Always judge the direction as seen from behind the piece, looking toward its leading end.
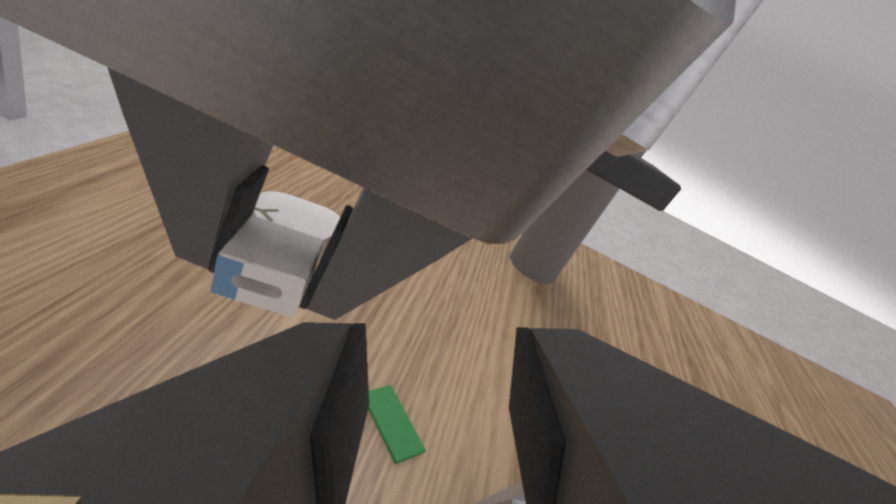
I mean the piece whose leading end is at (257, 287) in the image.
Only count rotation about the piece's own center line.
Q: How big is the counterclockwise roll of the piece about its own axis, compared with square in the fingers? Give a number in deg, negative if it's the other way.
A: -5
